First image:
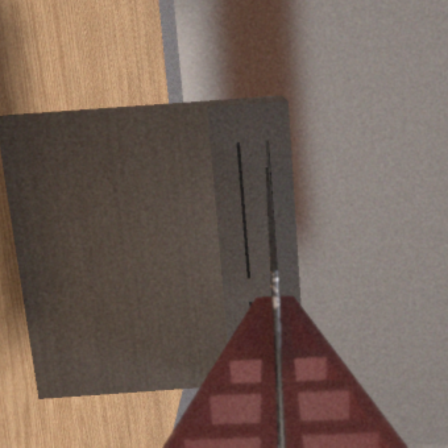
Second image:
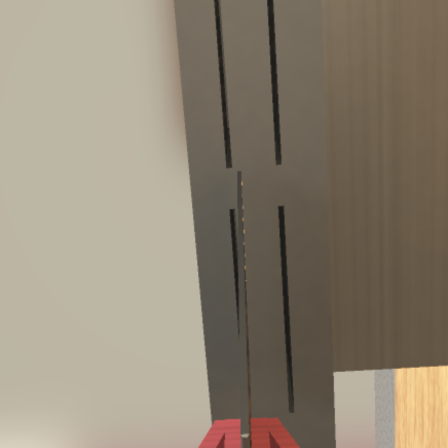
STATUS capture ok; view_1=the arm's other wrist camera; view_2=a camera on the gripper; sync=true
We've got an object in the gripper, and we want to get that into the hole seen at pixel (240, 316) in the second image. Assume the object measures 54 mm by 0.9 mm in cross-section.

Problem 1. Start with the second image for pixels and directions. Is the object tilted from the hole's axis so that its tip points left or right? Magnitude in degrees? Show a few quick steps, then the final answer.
Tip at [244, 282]
50 mm back along its center line: [248, 426]
If it were straight, that would be at [248, 426]
The difference has a component of 0.0 px right
At about 6.17 px/mm, that's 0.0 / 6.17 = 0.0 mm
Its rear end leans asin(0.0 / 50) = 0° that way
Answer: 0°
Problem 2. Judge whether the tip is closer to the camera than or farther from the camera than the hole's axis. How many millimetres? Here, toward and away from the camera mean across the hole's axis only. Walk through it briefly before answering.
The second image: tip at [244, 282], hole at [240, 316]
The first image: tip at [269, 235], hole at [272, 210]
Let g be the gap along the axis, d the offset away from the second image's camera, and s the offset to the right in the second image
s ≈ 1.1 mm
In the second image it looks -7.7 mm out along the axis: 0.5 g + 0.87 d - 0.01 s = -7.7
In the first image it looks 9.6 mm out along the axis: 0.31 g - 0.95 d - 0.06 s = 9.6
Solving: g = 1.5 mm, d = -9.7 mm
Answer: closer, 9.7 mm
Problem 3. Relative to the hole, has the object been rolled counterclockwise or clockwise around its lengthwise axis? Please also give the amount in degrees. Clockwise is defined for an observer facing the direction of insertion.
clockwise, 1°
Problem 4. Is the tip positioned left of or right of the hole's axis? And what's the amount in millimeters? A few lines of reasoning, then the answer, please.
Tip at [244, 282], hole at [240, 316]
Gap along the axis ≈ 1.6 mm
Pushed straight in, it lands at [243, 279]
Its miss has a component of 4.7 px right
Scale that way ≈ 4.28 px/mm
Offset = 4.7 / 4.28 = 1.1 mm
Answer: right, 1.1 mm
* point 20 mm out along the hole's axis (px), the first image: [273, 228]
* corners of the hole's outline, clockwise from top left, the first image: [265, 143], [269, 143], [278, 274], [274, 274]
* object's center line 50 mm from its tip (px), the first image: [274, 305]
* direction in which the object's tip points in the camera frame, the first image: [-0.01, -0.13, 0.99]
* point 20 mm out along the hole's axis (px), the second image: [240, 366]
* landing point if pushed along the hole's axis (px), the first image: [269, 234]
